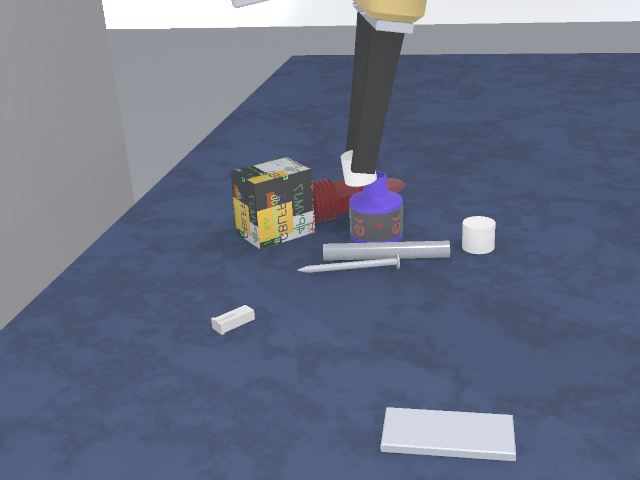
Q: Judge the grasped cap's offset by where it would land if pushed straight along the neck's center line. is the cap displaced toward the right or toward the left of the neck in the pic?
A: toward the left
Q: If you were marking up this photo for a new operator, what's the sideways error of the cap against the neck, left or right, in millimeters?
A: Left, 10 mm
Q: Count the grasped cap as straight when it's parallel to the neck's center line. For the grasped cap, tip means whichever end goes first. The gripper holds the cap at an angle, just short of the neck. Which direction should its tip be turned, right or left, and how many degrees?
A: Left, 7 degrees
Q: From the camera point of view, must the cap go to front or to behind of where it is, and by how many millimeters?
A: To behind, 16 mm
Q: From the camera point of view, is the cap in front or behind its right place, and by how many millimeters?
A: In front, 16 mm
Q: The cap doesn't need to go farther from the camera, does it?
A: Yes, it does.
